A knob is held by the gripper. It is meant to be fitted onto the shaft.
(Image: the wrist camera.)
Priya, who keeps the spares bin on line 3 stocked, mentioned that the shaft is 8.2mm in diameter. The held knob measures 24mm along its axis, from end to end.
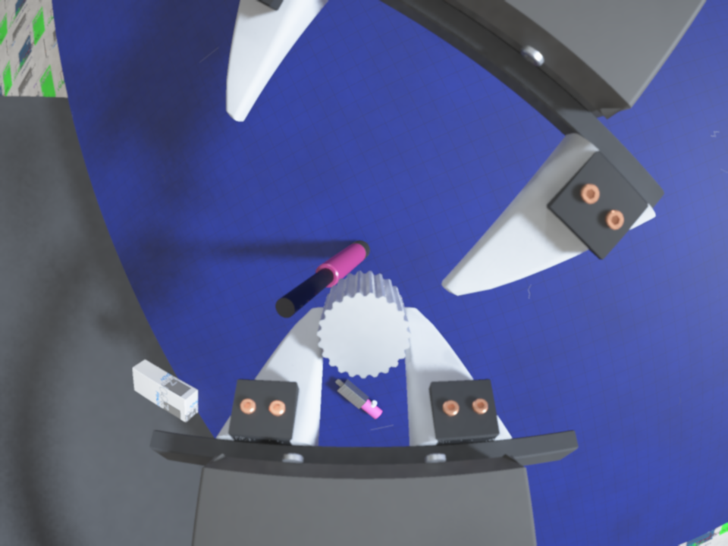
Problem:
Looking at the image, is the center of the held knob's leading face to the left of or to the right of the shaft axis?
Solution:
right
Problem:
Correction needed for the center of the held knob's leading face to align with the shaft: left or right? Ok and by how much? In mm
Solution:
32.3 mm left
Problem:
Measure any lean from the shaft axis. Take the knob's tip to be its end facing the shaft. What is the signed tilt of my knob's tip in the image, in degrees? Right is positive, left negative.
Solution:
-15°
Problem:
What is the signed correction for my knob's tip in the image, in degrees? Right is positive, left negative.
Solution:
15°
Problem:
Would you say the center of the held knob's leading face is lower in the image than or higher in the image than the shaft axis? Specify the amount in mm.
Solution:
5.2 mm higher
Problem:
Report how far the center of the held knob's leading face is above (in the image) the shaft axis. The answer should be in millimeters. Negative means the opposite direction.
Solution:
5.2
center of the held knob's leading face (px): [364, 308]
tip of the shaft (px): [284, 308]
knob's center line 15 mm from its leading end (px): [364, 325]
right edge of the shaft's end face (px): [294, 309]
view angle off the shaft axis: 34 deg
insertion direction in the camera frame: [0.26, -0.26, 0.93]
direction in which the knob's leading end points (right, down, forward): [0.00, -0.25, 0.97]
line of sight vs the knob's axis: 20 deg
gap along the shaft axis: 4.6 mm
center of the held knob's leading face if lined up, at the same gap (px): [279, 312]
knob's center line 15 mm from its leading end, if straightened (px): [350, 325]
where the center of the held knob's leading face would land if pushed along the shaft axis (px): [367, 303]
